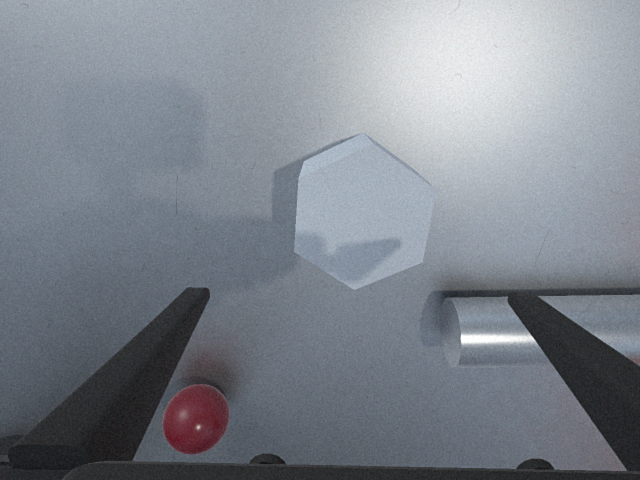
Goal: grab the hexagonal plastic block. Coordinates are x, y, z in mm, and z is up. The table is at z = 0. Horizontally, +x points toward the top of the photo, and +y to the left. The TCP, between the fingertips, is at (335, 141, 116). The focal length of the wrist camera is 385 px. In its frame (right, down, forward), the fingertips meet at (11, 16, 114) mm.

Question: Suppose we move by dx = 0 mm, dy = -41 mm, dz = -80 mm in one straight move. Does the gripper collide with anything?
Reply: Yes.

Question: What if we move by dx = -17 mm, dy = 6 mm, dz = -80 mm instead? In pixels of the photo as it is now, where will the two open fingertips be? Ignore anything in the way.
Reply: (247, 244) and (421, 247)

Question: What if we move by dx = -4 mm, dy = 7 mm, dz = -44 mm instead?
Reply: (223, 248) and (440, 251)

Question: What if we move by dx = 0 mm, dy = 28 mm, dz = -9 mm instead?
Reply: (129, 278) and (405, 282)
